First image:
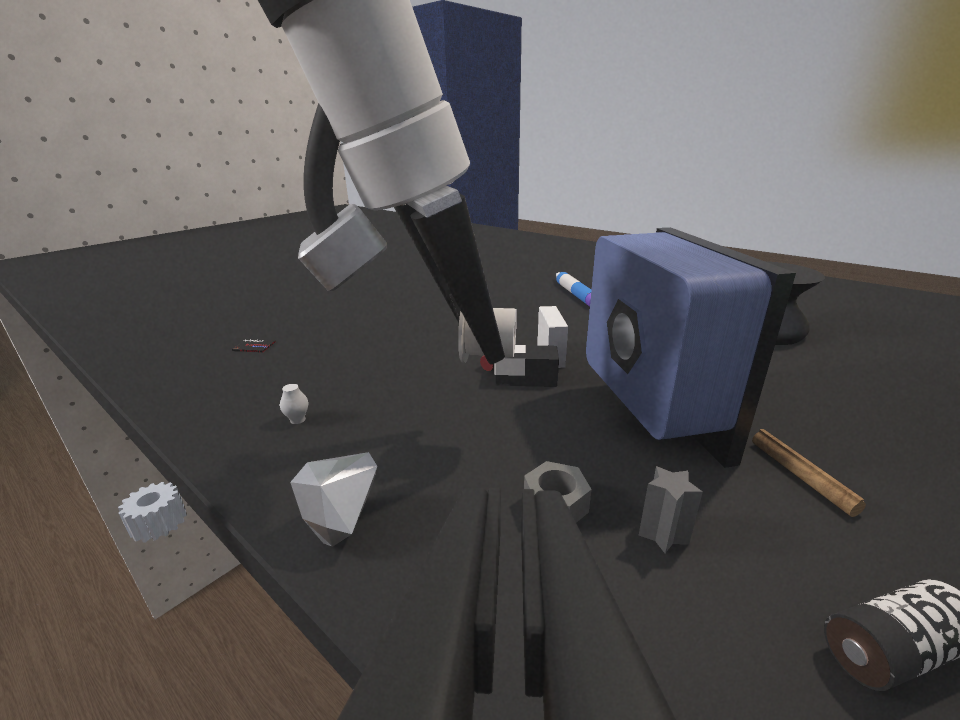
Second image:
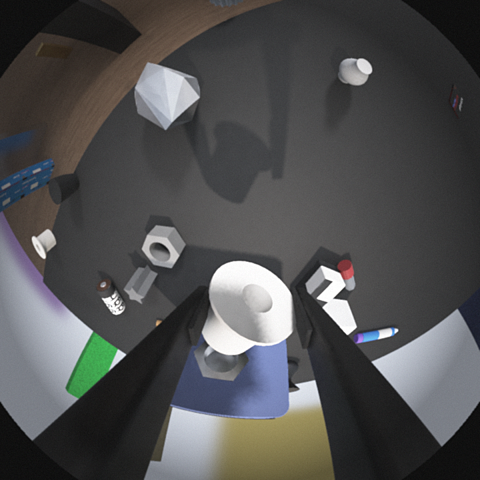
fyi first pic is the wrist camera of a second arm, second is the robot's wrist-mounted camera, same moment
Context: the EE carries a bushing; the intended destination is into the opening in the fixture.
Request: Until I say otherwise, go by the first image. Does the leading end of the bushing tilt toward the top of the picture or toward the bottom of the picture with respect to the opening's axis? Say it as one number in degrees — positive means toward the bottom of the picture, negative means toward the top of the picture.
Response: 9
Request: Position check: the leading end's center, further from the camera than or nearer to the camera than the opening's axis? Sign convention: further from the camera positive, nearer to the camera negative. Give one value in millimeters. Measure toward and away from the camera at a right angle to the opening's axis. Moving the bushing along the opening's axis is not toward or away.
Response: -1.1
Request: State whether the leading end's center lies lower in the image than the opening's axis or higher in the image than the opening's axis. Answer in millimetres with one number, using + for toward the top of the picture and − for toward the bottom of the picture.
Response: 8.8
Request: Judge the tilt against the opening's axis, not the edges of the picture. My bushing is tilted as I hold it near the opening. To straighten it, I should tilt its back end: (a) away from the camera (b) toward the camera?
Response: b
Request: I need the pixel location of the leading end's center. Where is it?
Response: [514, 333]
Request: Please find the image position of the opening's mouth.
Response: [623, 336]
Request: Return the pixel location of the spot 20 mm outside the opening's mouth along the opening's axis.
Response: [593, 339]
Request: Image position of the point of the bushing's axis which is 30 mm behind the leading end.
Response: [466, 330]
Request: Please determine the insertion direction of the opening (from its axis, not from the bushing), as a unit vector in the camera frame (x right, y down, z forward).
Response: [0.98, -0.10, 0.17]
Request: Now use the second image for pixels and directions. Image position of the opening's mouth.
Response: [221, 356]
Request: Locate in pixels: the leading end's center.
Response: [228, 328]
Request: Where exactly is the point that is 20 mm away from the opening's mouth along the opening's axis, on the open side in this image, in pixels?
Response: [221, 348]
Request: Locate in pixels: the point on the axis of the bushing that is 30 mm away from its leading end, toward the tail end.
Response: [256, 299]
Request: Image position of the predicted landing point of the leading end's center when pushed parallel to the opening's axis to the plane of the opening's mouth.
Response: [223, 366]
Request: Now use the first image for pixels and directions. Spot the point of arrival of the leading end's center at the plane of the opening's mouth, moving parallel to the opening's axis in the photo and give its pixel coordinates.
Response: [622, 322]
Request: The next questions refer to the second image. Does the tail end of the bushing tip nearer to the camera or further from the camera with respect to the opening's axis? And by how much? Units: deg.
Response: nearer, 2 deg
